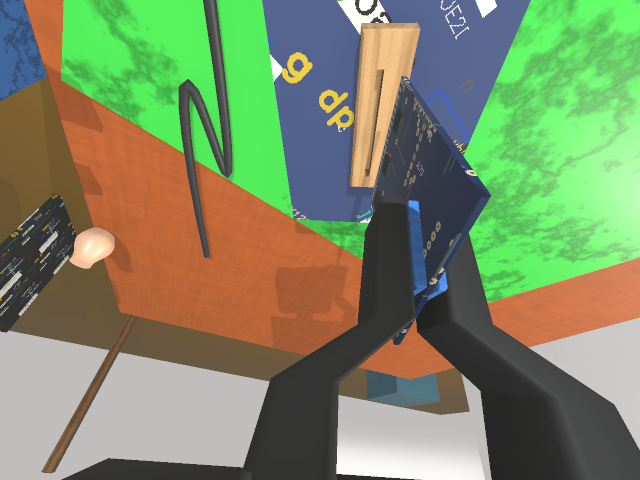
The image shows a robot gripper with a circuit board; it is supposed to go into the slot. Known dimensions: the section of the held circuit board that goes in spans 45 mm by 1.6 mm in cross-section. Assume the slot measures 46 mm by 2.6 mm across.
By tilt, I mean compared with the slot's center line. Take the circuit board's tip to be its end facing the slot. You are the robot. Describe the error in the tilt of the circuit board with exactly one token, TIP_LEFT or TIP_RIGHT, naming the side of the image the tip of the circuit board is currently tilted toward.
TIP_LEFT
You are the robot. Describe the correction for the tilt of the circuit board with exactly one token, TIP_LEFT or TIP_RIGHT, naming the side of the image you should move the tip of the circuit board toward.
TIP_RIGHT
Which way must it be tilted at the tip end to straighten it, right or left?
right
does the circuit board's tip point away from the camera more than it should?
yes
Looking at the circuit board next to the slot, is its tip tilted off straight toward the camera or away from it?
Its tip is tilted off away from the camera.
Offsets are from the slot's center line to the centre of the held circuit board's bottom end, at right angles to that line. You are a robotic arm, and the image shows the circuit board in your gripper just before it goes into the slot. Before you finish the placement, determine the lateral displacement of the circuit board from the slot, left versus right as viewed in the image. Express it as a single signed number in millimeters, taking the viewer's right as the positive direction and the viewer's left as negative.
+4.4 mm
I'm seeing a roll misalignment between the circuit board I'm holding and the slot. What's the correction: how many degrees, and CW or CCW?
5.4° CCW
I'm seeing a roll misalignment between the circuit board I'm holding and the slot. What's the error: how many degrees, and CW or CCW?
5.4° CW
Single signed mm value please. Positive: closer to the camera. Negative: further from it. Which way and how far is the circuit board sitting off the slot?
3.3
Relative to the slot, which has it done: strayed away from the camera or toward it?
toward
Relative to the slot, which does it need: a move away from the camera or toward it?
away
